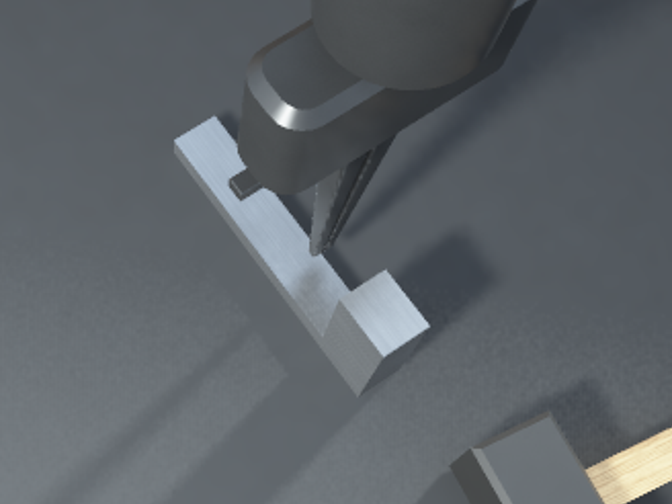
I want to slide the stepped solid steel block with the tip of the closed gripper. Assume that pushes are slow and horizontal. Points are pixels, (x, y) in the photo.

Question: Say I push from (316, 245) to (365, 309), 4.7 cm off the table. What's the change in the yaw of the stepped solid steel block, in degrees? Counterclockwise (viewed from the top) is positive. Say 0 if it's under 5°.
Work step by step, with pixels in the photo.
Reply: In the photo, it goes mostly down.
The center of mass is at (323, 287). Projected to the push's height, it's at (332, 266).
The push's line passes through the center of mass.
Pushing down, through the center of mass, slides it with almost no turn.
Answer: 0
